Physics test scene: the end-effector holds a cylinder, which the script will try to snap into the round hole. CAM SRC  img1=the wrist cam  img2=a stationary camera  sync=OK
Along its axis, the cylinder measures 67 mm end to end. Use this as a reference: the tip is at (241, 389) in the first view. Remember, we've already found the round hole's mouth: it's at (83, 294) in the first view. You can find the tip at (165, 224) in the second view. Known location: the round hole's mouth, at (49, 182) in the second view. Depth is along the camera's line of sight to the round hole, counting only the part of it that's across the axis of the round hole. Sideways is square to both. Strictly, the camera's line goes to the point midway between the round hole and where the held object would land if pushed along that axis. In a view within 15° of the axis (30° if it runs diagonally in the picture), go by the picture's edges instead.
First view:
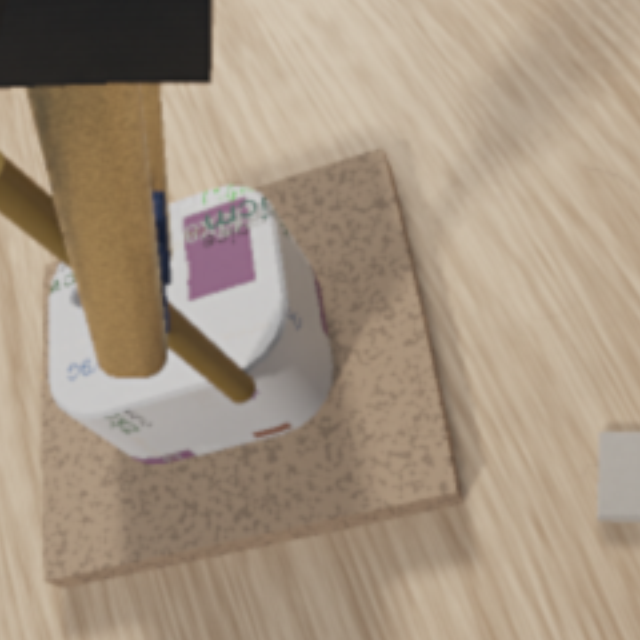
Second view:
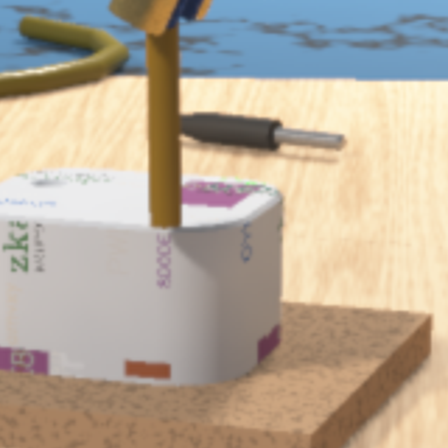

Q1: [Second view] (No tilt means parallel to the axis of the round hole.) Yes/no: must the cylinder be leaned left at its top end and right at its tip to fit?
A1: no
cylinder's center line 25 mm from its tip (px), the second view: (163, 66)
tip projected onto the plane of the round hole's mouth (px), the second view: (165, 232)
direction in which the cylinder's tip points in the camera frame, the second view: [0.04, 0.95, 0.31]

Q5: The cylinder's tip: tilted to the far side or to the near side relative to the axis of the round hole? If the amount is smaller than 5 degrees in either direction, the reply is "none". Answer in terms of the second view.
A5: none
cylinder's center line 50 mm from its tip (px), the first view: (71, 242)

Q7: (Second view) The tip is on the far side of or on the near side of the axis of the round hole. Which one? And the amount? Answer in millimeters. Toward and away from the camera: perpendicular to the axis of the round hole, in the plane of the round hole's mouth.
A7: near side, 38.7 mm
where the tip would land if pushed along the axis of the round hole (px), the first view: (244, 392)
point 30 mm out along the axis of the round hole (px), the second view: (48, 5)
